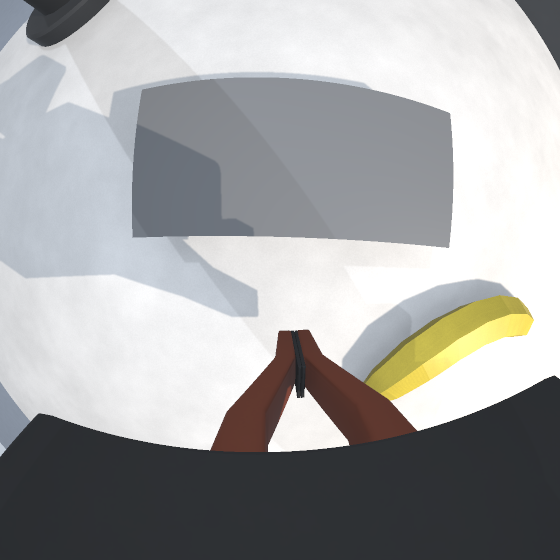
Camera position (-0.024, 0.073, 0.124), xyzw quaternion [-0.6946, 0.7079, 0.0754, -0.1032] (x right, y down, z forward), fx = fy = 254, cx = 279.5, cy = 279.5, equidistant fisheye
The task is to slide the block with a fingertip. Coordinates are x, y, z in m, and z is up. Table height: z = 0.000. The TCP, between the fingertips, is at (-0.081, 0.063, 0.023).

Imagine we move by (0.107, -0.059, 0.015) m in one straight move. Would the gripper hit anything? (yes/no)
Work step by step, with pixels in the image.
Path of the gripper's tip: (293, 344) to (435, 105)
Height above the table: 0.023 m to 0.038 m
After 0.047 m, a finger hits the block at (372, 239).
Answer: yes

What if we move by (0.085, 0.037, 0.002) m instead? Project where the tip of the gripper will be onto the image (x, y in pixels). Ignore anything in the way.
(200, 150)

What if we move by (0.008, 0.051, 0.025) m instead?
(161, 357)

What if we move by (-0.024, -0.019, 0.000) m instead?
(330, 382)

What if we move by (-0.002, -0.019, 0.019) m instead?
(344, 367)

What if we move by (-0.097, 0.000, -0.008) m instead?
(290, 456)

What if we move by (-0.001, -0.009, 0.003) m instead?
(315, 348)

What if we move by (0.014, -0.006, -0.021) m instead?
(302, 301)
